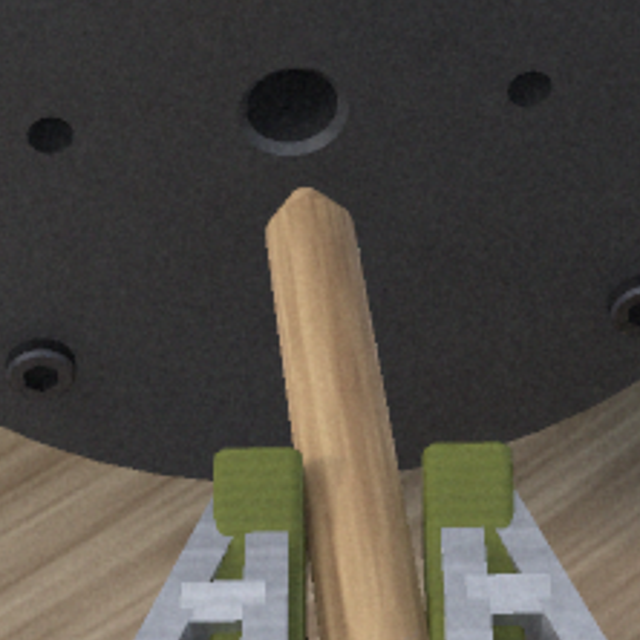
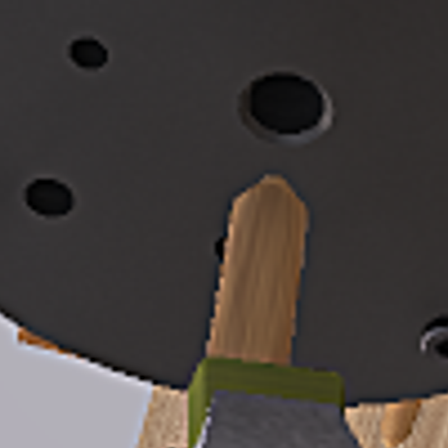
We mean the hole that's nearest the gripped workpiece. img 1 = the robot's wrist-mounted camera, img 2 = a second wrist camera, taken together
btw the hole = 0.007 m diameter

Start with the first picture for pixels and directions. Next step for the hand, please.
It's lined up and straight, so guide it straight in.
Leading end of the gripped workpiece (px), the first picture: (304, 198)
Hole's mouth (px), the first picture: (292, 112)
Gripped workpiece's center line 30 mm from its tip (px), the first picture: (354, 514)
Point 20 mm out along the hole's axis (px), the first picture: (322, 291)
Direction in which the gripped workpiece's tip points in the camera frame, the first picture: [-0.13, -0.64, 0.76]
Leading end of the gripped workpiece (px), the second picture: (274, 185)
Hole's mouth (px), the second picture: (285, 109)
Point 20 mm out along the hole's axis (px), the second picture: (262, 265)
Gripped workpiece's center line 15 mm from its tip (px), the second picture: (255, 311)
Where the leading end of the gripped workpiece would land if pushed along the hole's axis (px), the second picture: (285, 111)
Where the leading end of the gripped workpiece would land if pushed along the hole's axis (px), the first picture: (290, 113)
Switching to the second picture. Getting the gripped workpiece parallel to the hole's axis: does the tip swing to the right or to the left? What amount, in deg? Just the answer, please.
0°
